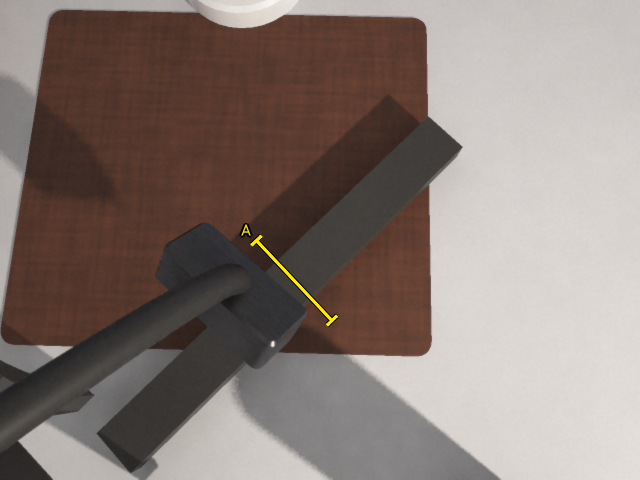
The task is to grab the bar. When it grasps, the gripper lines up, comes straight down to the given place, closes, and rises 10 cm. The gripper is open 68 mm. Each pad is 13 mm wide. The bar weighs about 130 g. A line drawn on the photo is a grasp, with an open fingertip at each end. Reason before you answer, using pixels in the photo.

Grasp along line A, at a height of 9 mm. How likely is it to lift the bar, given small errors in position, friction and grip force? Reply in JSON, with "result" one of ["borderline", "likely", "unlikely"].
Open fingertips: [256, 240] and [331, 320]
Way in: clear.
The fingers overlap it by 9 mm from their tips.
Width at the pads: 29 mm
Once gripped, the pads press on it head-on.
Weight: about 130 g
Center of mass: [290, 284], 3 mm horizontally from the middle of where it's gripped
The pads can hold that.
Answer: {"result": "likely"}
